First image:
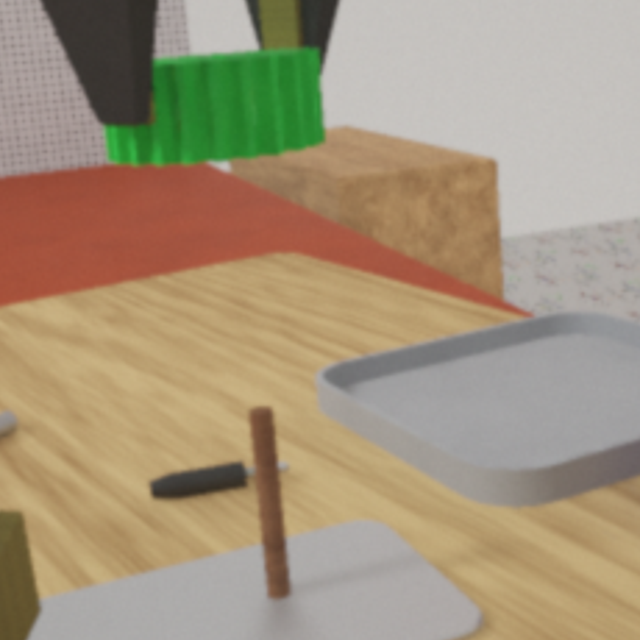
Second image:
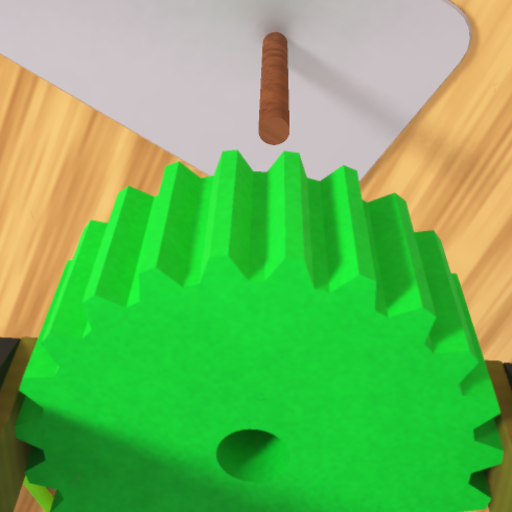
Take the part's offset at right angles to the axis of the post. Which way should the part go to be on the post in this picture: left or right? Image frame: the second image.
right

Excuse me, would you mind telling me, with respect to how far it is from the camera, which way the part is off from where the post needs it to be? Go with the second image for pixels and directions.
Too near the camera

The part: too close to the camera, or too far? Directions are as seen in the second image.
Too close

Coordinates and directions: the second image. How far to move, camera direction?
3.3 mm away from the camera.
